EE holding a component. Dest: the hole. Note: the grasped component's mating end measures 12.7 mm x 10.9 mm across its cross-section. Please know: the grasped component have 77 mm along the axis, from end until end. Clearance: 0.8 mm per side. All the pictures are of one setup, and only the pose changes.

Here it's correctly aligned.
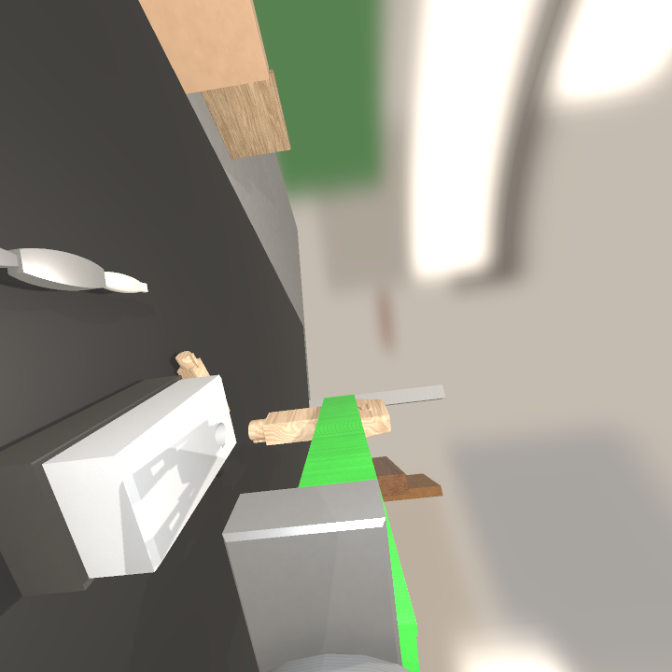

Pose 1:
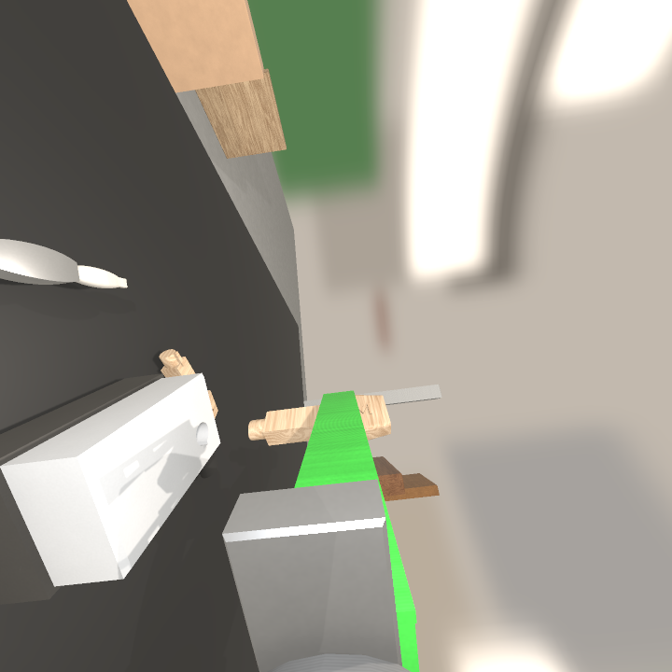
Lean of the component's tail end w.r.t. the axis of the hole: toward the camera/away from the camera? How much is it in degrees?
0 deg
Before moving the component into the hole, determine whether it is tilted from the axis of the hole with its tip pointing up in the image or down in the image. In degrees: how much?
0 deg
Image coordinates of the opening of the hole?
(202, 433)

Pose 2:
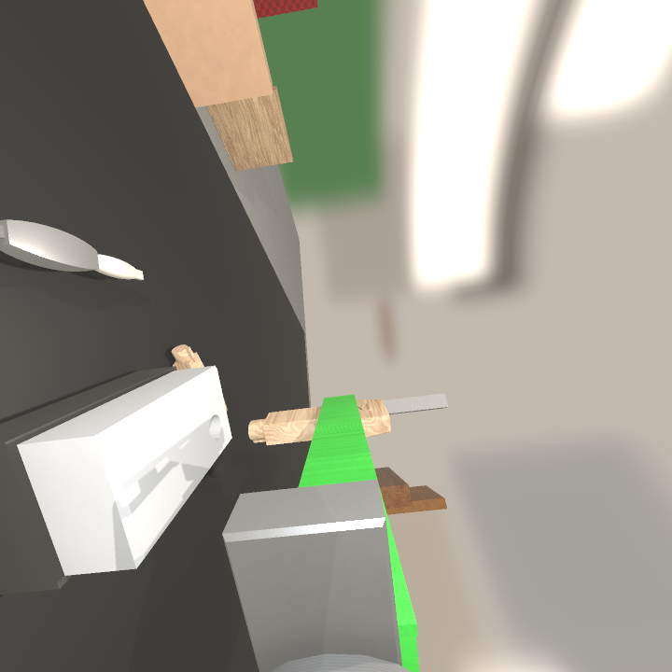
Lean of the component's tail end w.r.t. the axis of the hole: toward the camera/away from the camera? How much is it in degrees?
0 deg
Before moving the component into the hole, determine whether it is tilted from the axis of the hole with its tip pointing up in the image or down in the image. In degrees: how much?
0 deg
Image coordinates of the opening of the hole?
(215, 426)

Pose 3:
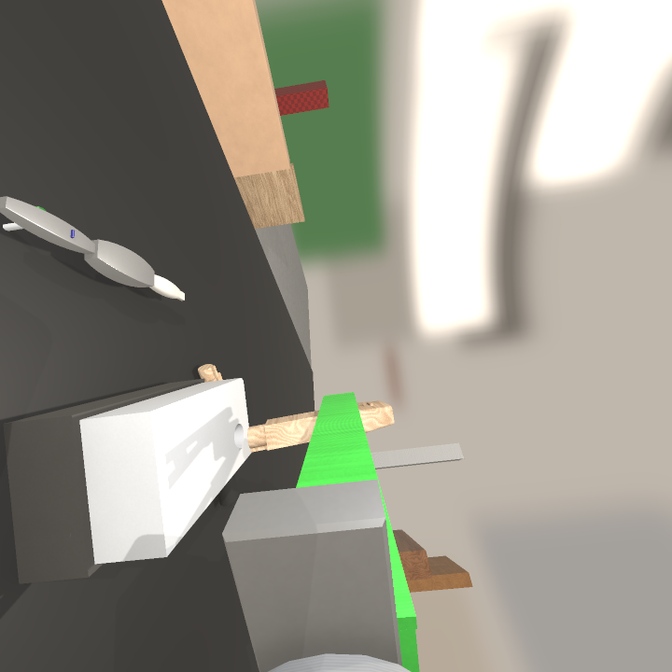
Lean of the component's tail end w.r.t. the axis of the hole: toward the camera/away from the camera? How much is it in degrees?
10 deg away
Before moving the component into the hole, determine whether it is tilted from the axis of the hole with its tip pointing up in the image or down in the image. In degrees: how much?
4 deg down
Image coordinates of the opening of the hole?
(239, 435)

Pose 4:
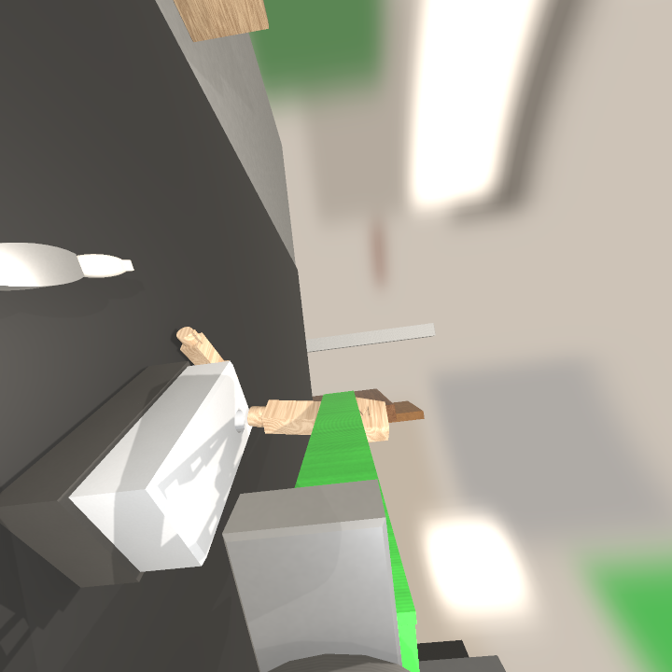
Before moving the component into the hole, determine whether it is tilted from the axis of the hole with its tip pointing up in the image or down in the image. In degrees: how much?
8 deg up
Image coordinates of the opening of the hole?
(239, 420)

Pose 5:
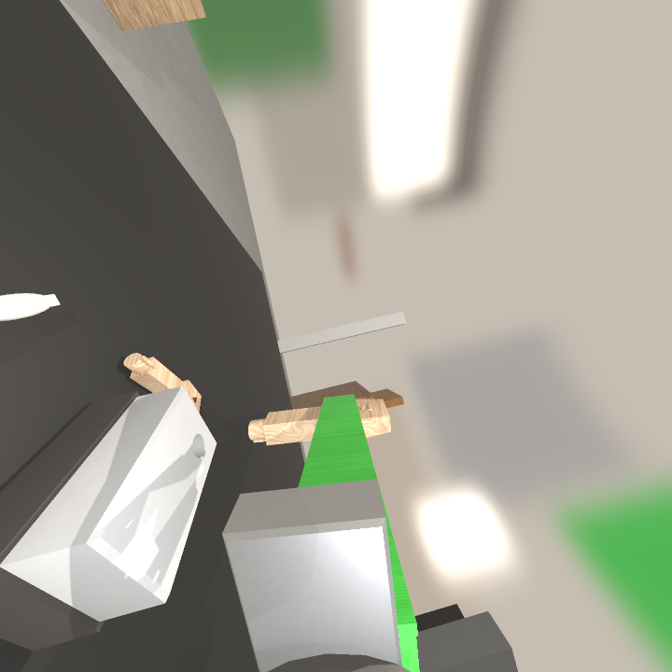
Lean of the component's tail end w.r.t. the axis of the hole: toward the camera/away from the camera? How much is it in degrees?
3 deg toward
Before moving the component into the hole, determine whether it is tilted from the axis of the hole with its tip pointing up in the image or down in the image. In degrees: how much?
7 deg up
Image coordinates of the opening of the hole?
(198, 445)

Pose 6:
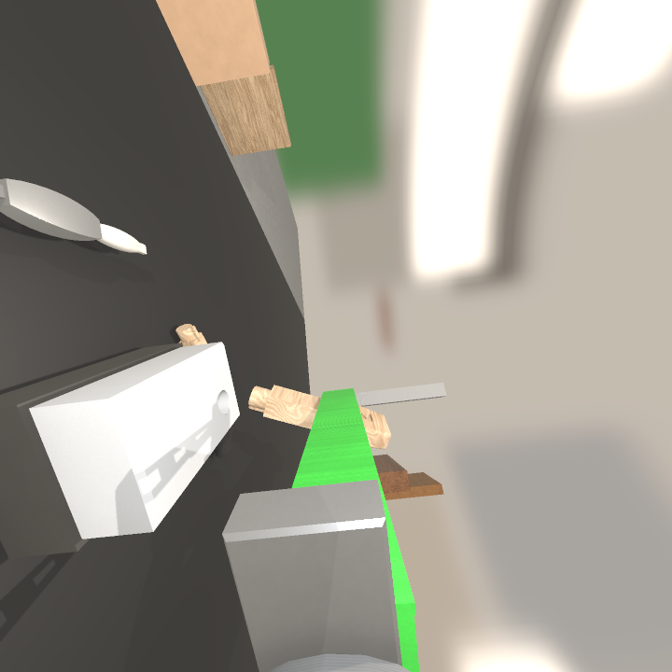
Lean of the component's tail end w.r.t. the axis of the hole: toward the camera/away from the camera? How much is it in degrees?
11 deg away
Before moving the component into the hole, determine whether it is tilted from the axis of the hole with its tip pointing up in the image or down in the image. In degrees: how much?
22 deg up
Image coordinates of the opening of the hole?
(223, 401)

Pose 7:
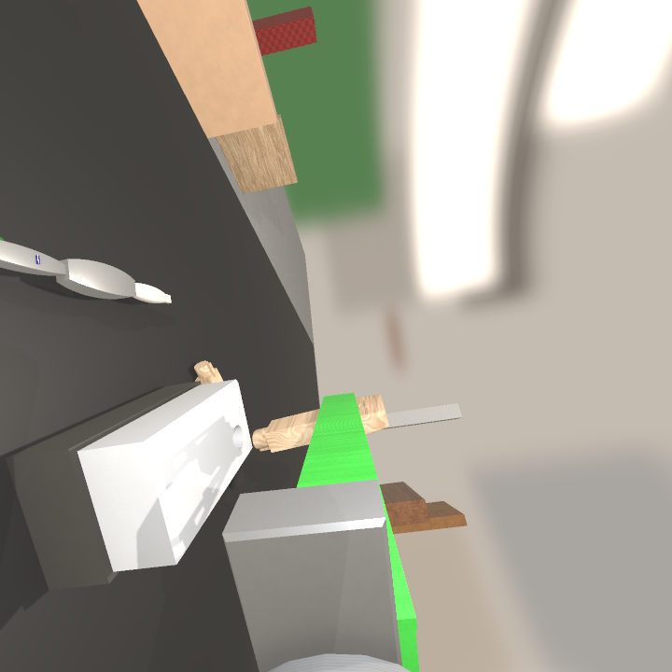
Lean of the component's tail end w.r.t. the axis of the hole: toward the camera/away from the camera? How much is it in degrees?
6 deg toward
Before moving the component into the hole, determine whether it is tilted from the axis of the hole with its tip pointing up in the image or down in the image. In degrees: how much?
4 deg down
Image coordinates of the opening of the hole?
(237, 436)
